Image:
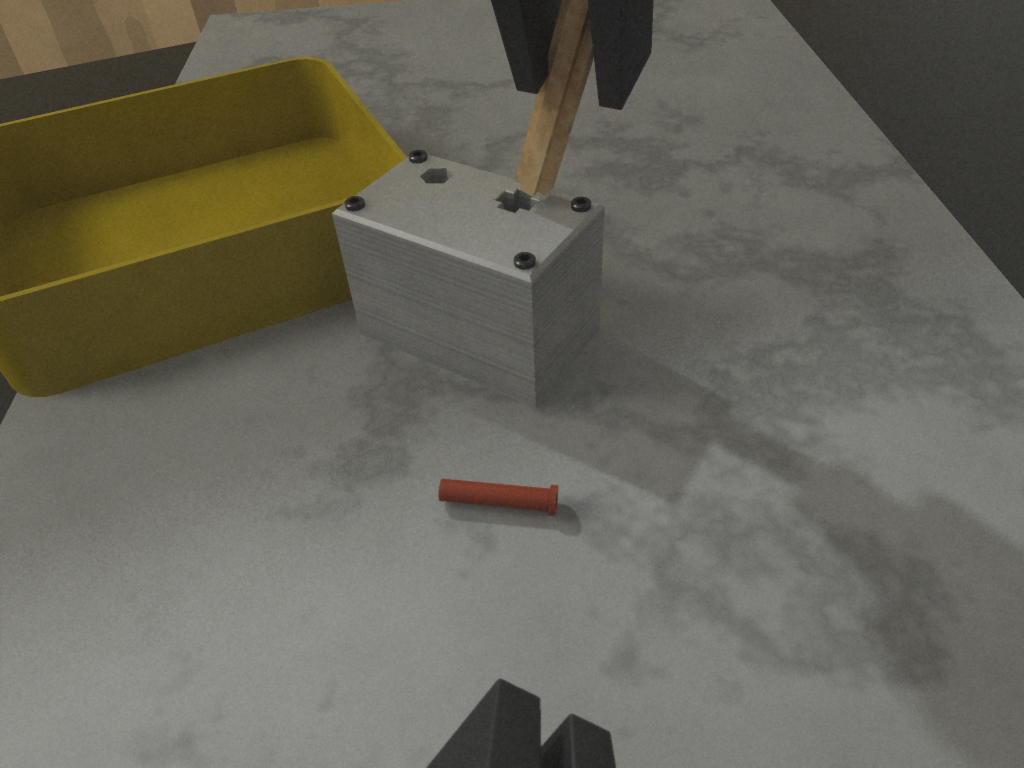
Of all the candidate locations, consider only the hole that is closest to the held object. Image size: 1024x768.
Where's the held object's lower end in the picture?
(533, 185)
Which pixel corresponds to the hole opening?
(516, 200)
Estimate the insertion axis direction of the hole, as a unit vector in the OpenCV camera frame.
[0.04, 0.70, 0.71]
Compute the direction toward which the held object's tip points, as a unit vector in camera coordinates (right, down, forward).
[-0.21, 0.58, 0.79]
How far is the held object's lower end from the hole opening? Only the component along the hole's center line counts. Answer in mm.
4.7 mm
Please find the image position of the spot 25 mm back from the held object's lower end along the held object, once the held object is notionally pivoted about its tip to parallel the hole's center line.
(531, 109)
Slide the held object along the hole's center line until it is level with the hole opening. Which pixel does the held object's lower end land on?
(534, 198)
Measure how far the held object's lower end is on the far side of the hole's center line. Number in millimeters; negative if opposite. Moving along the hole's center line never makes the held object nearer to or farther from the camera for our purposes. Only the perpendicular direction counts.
0.5
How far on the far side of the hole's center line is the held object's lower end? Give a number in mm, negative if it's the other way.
0.5
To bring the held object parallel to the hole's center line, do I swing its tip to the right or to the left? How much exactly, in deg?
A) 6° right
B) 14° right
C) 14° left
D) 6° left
B
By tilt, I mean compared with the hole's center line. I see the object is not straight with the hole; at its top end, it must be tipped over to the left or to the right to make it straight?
It must be tipped to the left.
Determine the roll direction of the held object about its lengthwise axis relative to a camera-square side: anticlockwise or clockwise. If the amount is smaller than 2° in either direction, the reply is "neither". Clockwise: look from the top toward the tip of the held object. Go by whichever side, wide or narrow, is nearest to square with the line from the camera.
clockwise
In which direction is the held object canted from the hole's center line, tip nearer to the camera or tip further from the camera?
further
